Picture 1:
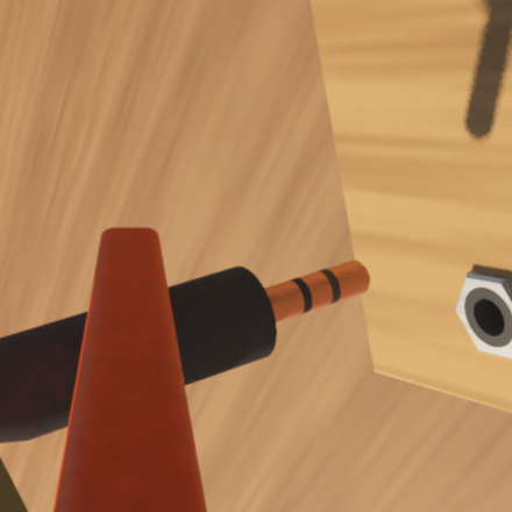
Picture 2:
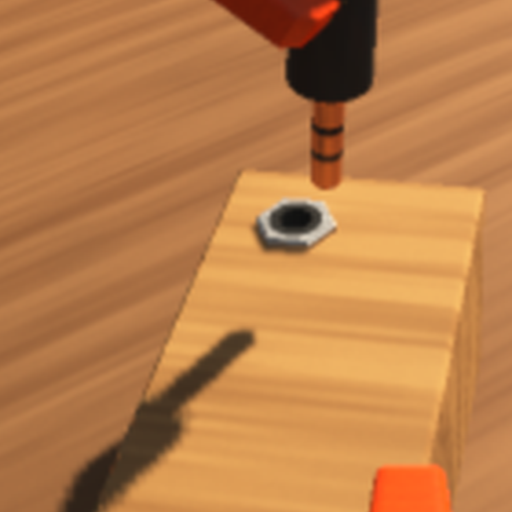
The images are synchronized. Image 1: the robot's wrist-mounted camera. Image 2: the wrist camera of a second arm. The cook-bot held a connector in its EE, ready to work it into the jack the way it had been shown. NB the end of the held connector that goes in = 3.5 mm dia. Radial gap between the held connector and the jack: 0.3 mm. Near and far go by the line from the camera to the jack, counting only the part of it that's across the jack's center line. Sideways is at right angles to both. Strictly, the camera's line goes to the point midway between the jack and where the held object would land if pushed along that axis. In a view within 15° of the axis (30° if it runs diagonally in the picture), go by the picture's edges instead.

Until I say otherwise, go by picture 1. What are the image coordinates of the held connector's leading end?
(362, 275)
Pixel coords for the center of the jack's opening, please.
(489, 317)
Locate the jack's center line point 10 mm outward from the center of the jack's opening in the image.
(422, 349)
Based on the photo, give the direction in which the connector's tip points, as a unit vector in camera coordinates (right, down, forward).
[0.88, -0.18, 0.44]
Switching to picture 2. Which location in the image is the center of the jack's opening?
(295, 219)
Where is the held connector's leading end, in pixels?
(325, 183)
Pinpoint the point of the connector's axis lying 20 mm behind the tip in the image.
(331, 29)
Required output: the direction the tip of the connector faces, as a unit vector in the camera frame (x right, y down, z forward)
[-0.07, 0.75, 0.66]
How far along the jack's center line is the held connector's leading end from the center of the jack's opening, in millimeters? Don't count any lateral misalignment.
11.0 mm
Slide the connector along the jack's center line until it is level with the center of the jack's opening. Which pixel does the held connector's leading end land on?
(331, 260)
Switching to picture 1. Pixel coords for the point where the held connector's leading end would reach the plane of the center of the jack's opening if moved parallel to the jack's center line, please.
(436, 244)
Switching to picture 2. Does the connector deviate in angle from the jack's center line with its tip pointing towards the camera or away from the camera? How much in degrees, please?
Away, 3°
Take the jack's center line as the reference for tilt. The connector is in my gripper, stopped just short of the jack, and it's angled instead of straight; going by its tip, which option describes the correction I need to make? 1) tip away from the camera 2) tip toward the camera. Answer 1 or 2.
2
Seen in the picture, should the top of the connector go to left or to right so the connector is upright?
left
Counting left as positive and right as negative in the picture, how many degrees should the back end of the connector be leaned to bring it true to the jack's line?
5°
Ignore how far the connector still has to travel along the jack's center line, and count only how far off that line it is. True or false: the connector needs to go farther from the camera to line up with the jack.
True
